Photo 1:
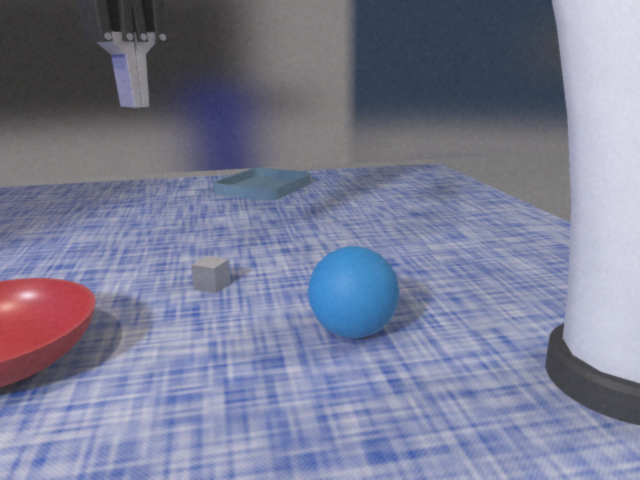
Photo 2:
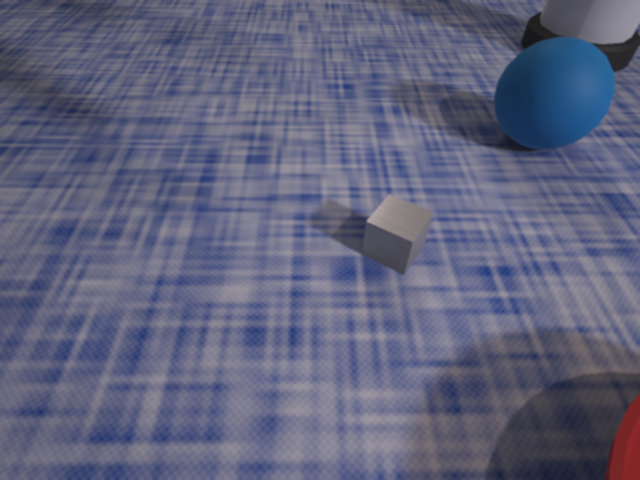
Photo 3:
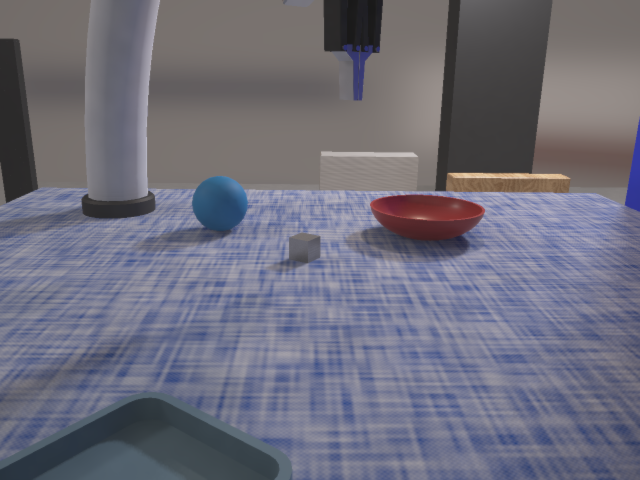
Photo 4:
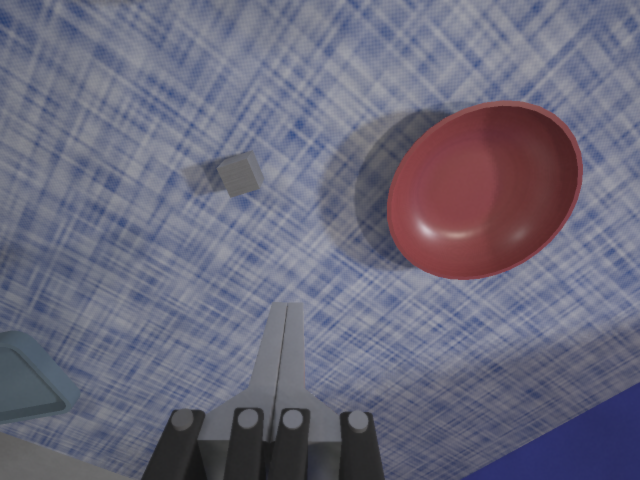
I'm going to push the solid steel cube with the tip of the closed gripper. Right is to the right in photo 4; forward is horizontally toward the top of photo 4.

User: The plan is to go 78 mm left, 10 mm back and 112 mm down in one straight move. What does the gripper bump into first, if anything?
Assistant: Nothing
